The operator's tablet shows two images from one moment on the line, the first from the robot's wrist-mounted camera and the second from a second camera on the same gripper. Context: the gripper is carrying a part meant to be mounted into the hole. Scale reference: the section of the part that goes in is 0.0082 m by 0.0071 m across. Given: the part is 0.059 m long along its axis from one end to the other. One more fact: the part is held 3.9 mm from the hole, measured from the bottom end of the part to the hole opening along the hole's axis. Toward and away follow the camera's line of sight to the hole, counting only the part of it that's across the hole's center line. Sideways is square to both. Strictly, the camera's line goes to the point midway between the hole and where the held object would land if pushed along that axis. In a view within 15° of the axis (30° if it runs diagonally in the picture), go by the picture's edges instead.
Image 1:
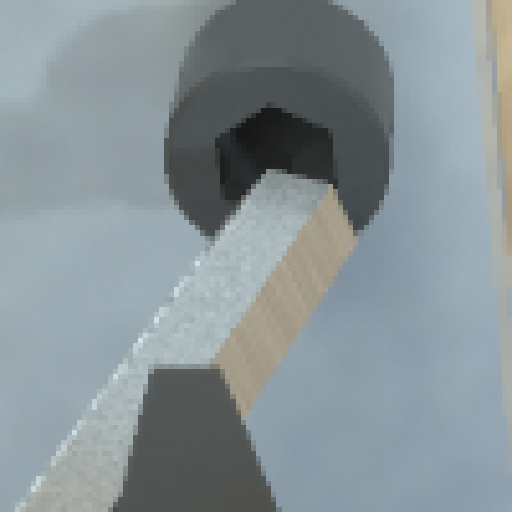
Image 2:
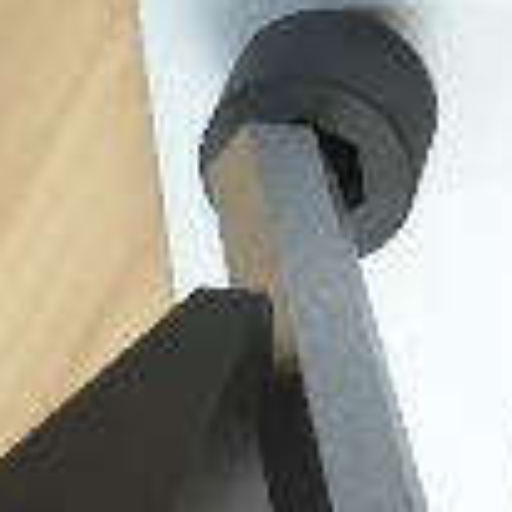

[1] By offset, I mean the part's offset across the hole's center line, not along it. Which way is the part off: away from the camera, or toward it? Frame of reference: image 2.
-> toward
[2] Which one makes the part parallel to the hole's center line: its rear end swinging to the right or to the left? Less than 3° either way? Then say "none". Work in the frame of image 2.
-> left
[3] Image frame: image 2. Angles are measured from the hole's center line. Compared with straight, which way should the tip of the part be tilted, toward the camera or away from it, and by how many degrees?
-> Toward the camera, 8°
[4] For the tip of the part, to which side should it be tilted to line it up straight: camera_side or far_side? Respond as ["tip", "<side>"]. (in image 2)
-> ["tip", "camera_side"]
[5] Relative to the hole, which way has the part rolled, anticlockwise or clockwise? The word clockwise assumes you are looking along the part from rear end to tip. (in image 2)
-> anticlockwise
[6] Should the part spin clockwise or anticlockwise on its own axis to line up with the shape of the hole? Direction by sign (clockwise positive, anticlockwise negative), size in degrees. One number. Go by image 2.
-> 19
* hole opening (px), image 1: (276, 164)
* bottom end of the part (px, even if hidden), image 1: (298, 221)
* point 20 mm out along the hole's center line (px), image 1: (253, 319)
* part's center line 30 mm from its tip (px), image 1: (113, 490)
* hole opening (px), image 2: (306, 174)
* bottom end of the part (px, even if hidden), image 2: (271, 172)
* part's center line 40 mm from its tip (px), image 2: (345, 487)
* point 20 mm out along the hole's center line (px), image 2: (247, 325)
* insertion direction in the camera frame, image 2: [0.00, -0.51, 0.86]
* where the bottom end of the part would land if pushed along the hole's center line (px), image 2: (283, 145)
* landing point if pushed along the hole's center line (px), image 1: (301, 193)
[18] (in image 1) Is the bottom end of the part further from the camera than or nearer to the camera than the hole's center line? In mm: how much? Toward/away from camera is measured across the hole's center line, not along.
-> further, 2 mm
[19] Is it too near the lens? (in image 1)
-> No
